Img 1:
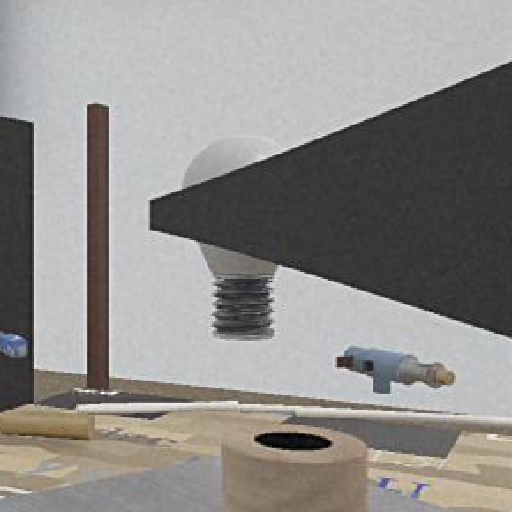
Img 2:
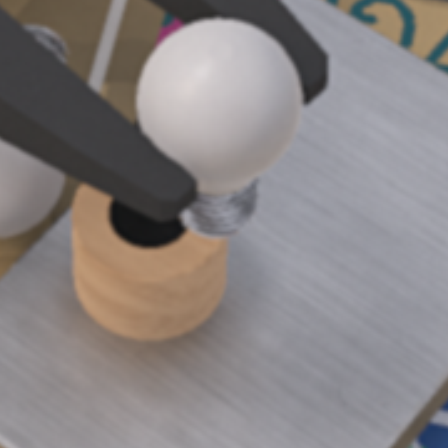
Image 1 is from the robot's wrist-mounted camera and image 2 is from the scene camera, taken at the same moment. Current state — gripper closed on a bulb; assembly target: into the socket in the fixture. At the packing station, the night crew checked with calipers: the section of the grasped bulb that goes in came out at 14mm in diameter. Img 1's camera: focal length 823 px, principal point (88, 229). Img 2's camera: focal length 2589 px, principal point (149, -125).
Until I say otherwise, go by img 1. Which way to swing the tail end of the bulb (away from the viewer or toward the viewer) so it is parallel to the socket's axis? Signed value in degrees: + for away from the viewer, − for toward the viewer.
0
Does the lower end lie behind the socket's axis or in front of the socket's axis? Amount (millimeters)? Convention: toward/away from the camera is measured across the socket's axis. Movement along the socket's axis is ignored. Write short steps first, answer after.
Img 1: lower end at (242, 336), socket at (292, 440)
Img 2: lower end at (216, 207), socket at (150, 213)
Let g be the gap along the axis, d the offset away from img 1's camera, and s the offset to the right in img 1
s ≈ -10.2 mm
In img 1 it looks 21.4 mm out along the axis: 0.97 g + 0.24 d + 0.01 s = 21.4
In img 2 it looks 1.0 mm out along the axis: 0.56 g - 0.82 d - 0.09 s = 1.0
Solving: g = 19.0 mm, d = 12.9 mm
So: behind, 12.9 mm
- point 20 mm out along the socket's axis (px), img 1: (292, 340)
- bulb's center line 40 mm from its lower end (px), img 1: (242, 153)
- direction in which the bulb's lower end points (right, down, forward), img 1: [0.00, 1.00, 0.00]
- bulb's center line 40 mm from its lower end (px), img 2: (220, 66)
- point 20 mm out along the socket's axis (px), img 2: (149, 148)
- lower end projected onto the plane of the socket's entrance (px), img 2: (214, 267)
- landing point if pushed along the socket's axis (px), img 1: (242, 423)
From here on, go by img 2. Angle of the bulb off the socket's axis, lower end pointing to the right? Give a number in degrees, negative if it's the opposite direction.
0
